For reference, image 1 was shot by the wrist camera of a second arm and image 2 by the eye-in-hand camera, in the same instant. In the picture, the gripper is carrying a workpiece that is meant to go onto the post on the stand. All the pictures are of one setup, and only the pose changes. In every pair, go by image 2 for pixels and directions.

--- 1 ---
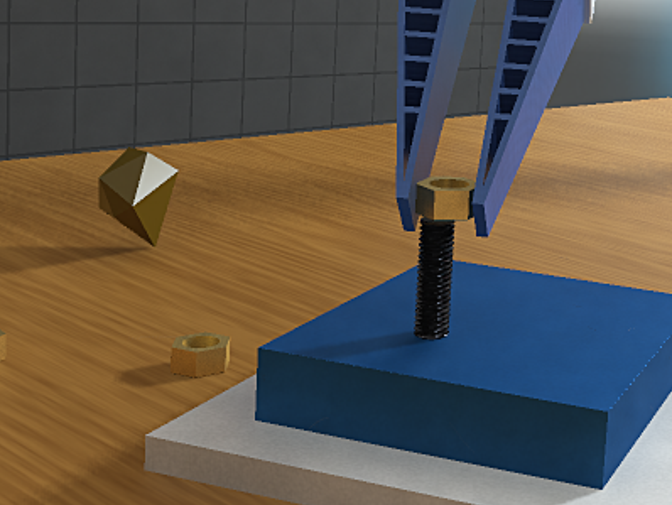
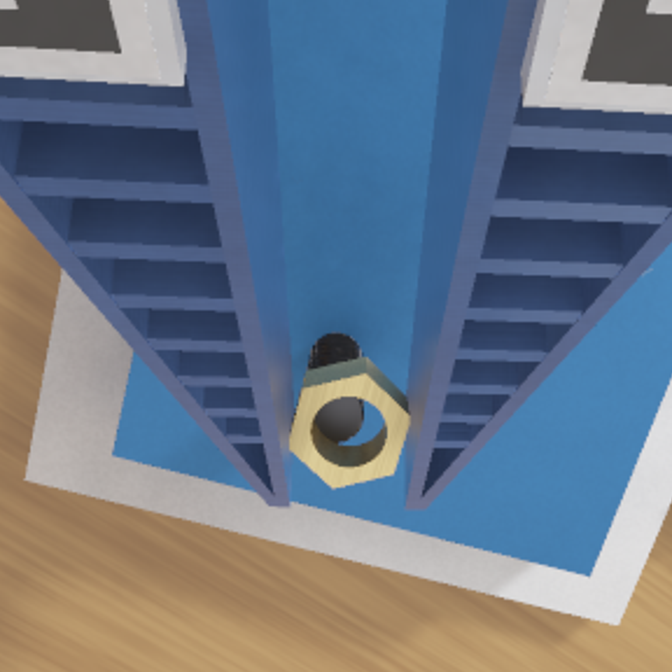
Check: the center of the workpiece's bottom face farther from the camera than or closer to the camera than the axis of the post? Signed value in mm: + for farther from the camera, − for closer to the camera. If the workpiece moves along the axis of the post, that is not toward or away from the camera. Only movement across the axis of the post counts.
-0.9
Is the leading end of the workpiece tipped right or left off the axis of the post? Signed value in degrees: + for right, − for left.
0
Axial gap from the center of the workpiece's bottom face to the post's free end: 1.3 mm

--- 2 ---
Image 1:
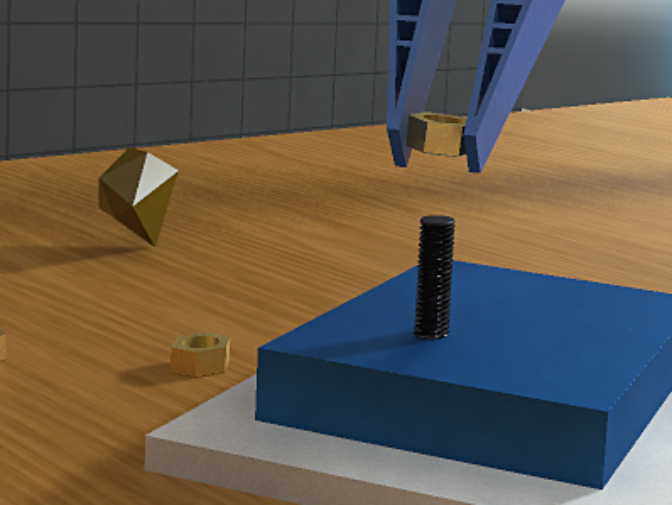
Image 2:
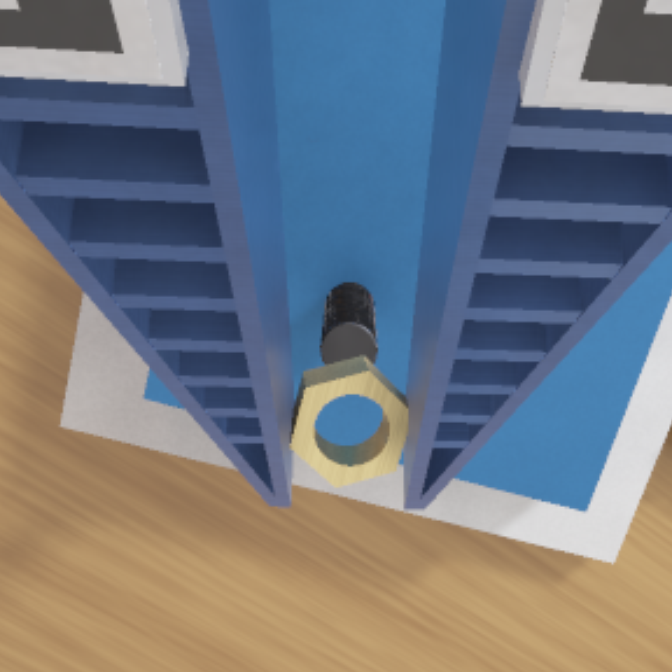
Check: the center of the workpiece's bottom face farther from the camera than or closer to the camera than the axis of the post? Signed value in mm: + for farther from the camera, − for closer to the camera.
+3.2
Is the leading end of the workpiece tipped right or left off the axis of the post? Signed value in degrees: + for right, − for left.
-5
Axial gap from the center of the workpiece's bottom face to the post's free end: 16.3 mm

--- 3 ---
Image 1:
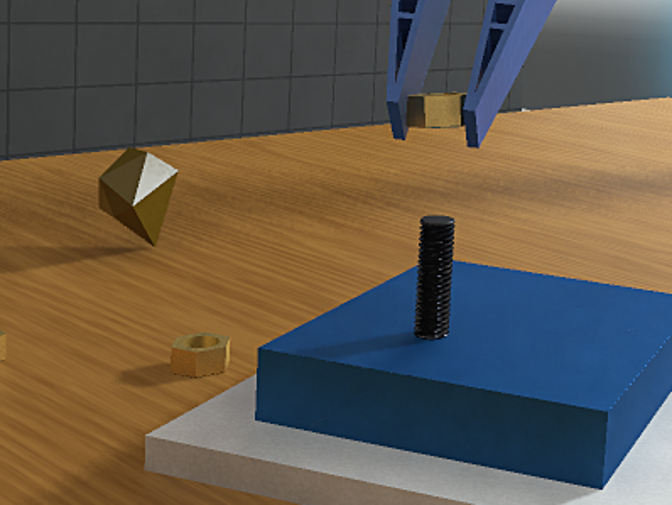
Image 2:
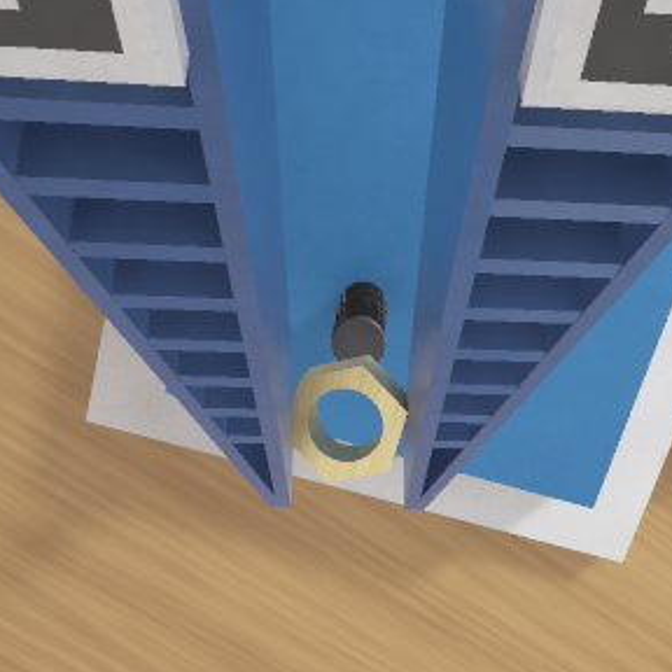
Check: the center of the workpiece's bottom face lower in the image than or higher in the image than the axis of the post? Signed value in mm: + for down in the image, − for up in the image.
+3.1
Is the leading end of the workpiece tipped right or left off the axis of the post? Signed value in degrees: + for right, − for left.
+6
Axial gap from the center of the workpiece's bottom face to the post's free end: 21.6 mm

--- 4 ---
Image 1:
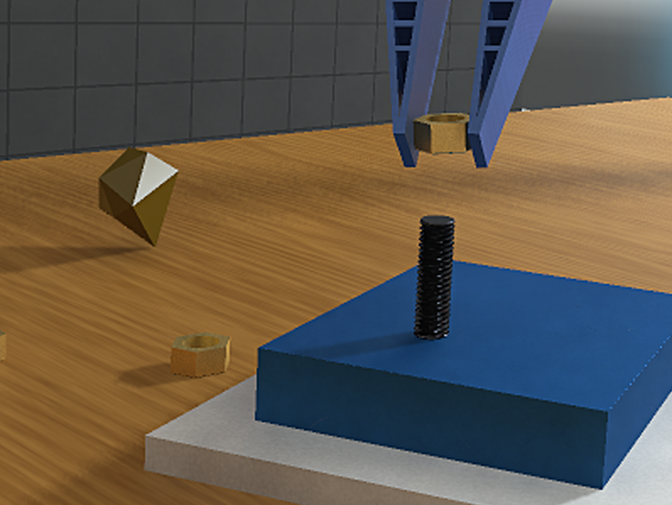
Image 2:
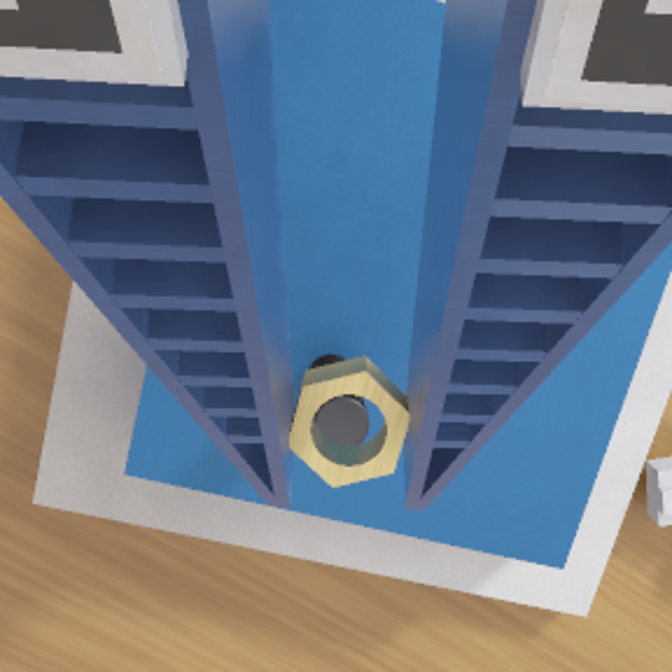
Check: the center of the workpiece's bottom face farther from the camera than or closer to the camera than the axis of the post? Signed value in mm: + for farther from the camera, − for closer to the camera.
-6.0
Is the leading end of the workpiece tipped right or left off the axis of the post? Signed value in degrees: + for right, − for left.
+5
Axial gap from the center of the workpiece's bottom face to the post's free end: 15.1 mm

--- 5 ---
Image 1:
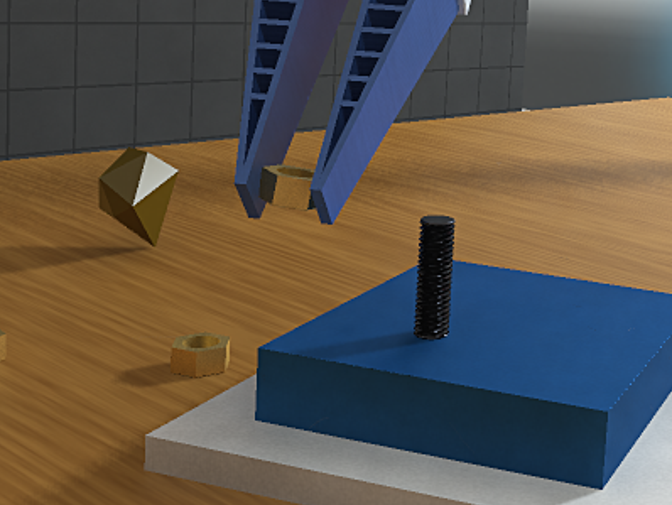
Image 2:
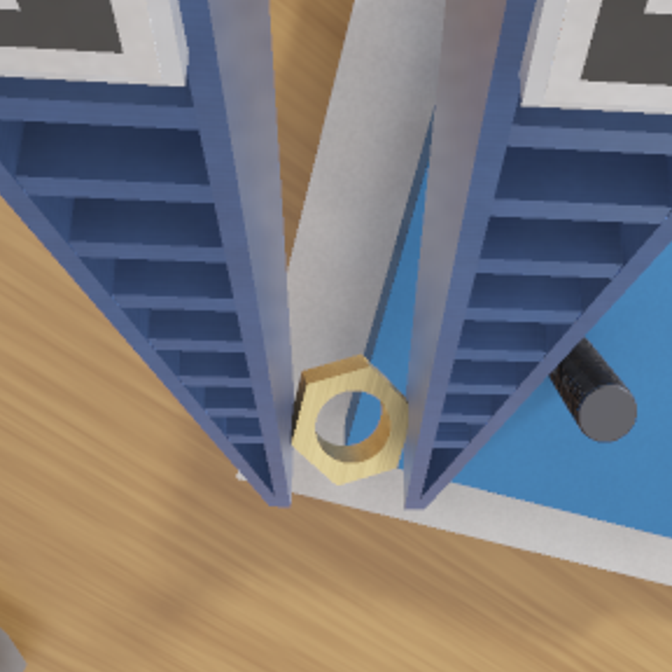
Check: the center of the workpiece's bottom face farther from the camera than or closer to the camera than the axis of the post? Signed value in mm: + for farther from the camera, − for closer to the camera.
-12.1
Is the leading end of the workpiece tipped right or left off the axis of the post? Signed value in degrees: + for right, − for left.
-8
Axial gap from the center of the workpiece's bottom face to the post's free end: 1.2 mm
